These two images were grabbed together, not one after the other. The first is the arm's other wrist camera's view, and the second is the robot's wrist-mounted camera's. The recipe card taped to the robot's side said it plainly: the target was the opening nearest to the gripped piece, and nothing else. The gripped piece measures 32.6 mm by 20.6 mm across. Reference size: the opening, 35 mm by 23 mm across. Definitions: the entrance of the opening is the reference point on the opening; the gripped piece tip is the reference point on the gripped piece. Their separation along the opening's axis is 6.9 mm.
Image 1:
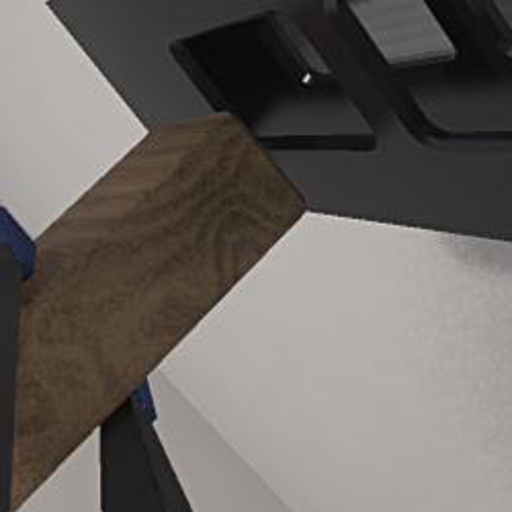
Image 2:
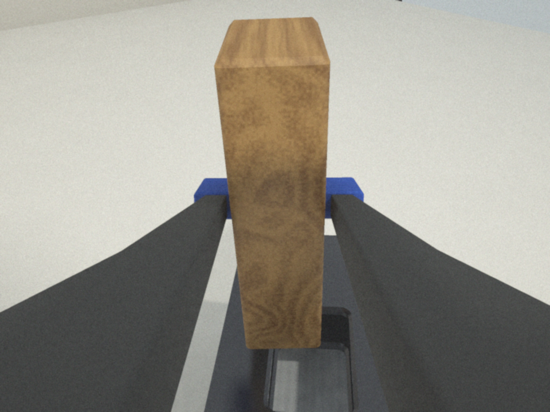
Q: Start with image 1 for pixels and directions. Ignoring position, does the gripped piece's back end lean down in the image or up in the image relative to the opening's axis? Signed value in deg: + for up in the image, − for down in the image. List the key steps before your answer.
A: Tip at (226, 161)
30 mm back along its center line: (103, 280)
If it were straight, that would be at (103, 280)
The difference has a component of 0.0 px up in the image
At about 6.11 px/mm, that's 0.0 / 6.11 = 0.0 mm
Its back end leans asin(0.0 / 30) = 0° that way
Answer: 0
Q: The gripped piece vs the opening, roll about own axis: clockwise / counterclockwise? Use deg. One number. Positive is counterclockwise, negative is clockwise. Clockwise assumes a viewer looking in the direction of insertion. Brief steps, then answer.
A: Across its tip, its midline runs from (193, 121) to (258, 199)
Matched to the opening, that would run from (195, 121) to (256, 199)
So it's rolled about 5° counterclockwise
Answer: 5
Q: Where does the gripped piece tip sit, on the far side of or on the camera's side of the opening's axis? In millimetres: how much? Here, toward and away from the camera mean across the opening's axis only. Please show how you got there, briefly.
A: Image 1: tip at (226, 161), opening at (259, 90)
Image 2: tip at (282, 306), opening at (311, 354)
Let g be the gap along the axis, d the offset away from image 1's camera, and s the offset downward in image 1
s ≈ 4.5 mm
In image 1 it looks 12.4 mm out along the axis: 0.9 g + 0.44 d - 0.01 s = 12.4
In image 2 it looks 13.4 mm out along the axis: 0.6 g + 0.75 d - 0.28 s = 13.4
Solving: g = 7.0 mm, d = 13.9 mm
Answer: 13.9 mm to the far side
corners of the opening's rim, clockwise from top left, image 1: (168, 48), (282, 13), (378, 145), (243, 145)
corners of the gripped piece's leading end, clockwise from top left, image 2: (255, 272), (309, 271), (316, 346), (250, 348)
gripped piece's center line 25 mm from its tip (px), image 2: (280, 243)
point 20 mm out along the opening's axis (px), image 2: (312, 306)
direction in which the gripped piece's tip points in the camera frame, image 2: [0.04, 0.82, 0.57]
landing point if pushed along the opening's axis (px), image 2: (283, 321)
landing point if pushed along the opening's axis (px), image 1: (253, 134)
